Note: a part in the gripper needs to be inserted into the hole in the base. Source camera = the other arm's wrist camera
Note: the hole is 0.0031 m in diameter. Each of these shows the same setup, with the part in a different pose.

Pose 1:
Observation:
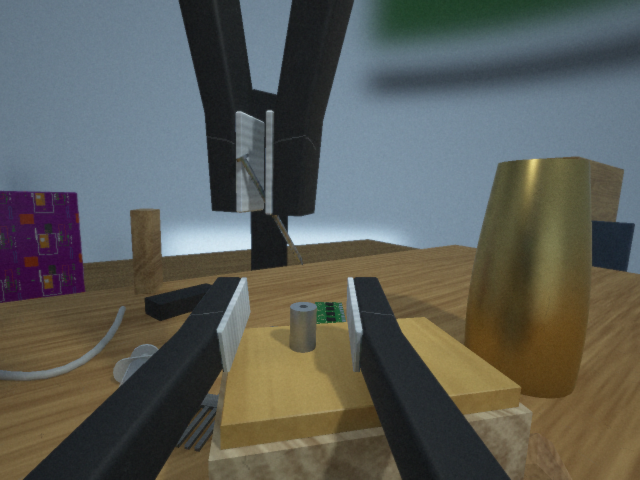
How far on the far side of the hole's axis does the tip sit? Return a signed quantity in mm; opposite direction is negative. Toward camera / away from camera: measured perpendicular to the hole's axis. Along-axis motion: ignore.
-1
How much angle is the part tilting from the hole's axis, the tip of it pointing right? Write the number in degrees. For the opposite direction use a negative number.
27
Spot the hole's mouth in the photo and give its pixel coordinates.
[303, 306]
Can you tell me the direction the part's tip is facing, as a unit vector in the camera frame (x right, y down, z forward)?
[0.41, 0.81, 0.42]
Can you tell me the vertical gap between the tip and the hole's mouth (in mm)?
15 mm

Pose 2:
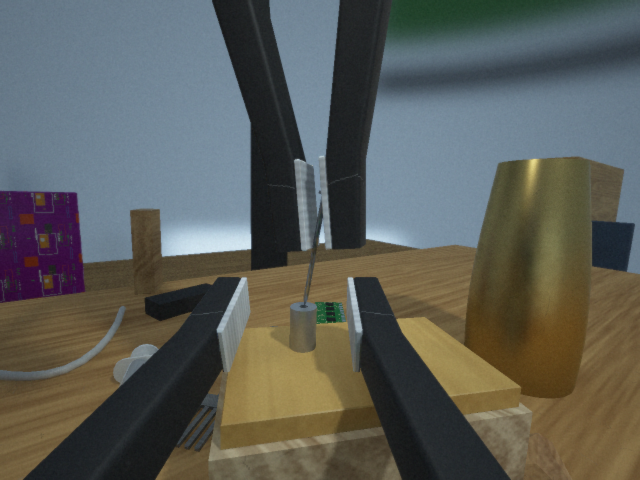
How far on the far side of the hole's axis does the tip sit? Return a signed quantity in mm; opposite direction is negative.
1
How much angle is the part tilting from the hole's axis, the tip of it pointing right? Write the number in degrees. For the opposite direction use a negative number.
-8
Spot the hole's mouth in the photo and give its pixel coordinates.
[303, 306]
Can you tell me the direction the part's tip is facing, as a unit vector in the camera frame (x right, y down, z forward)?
[-0.18, 0.95, 0.24]
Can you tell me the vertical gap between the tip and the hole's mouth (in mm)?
0 mm

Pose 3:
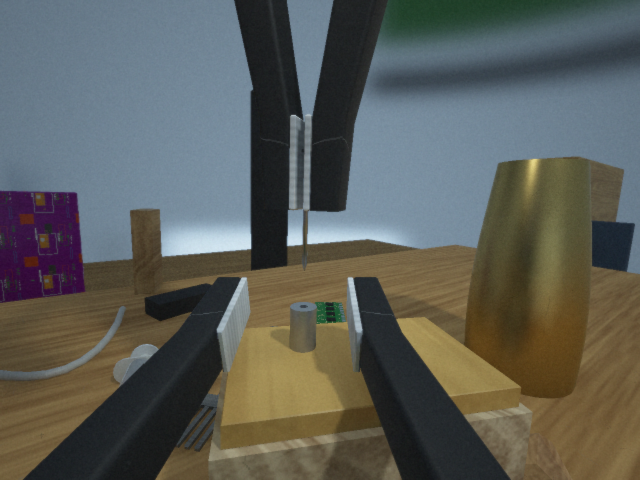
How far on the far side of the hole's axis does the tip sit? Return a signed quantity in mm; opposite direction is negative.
0
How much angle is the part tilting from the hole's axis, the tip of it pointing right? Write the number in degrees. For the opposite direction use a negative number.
0
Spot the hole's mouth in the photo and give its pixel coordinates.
[303, 306]
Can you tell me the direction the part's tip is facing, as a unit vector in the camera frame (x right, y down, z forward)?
[-0.03, 0.99, 0.14]
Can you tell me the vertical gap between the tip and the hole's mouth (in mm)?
13 mm

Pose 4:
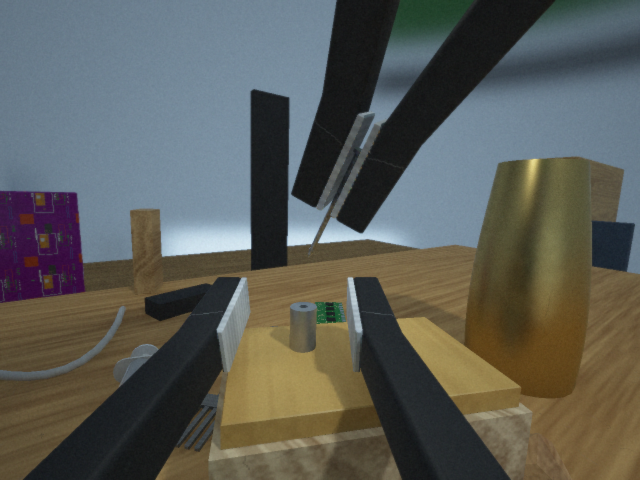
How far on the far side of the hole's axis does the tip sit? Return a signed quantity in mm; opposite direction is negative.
1
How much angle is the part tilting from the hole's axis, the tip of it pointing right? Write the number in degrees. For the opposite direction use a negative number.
-20
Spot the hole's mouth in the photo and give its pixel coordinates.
[303, 306]
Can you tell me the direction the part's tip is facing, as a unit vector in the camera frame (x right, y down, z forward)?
[-0.38, 0.78, 0.50]
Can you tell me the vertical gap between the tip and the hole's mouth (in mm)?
18 mm
